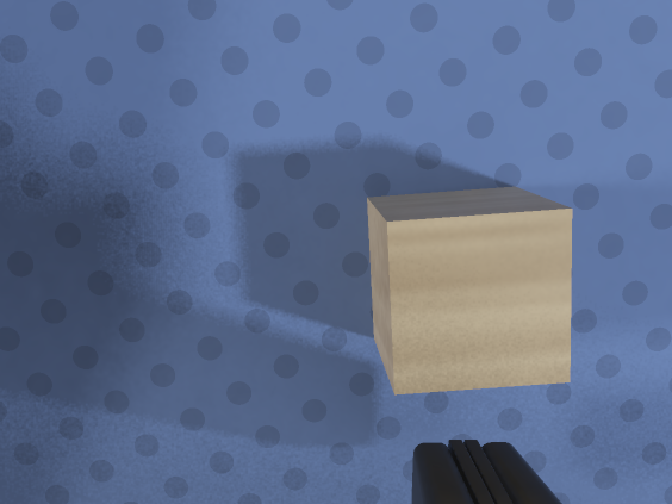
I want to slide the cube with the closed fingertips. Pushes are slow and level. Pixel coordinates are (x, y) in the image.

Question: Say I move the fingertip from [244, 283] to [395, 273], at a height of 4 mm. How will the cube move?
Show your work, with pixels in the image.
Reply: In the image, it goes mostly right.
The center of mass is at [460, 282]. Projected to the push's height, it's at [448, 269].
The push's line passes through the center of mass.
Pushing right, through the center of mass, slides it with almost no turn.
Answer: It slides along with almost no turn.
